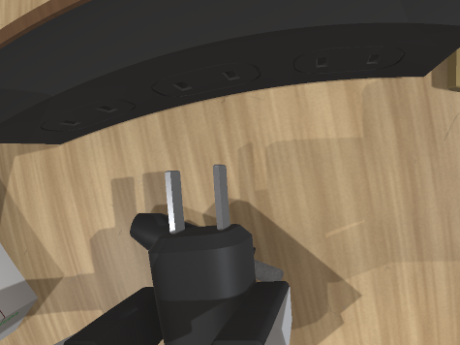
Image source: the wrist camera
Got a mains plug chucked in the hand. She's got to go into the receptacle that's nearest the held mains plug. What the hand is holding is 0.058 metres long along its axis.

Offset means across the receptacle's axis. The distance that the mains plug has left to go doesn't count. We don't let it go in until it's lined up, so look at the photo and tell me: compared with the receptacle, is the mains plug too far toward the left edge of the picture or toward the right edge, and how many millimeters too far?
Toward the left edge, 5.2 mm
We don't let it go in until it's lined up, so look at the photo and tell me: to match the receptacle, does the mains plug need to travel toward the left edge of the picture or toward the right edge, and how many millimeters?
Toward the right edge, 5.2 mm
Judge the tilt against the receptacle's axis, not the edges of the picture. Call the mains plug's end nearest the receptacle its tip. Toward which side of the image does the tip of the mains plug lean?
Right
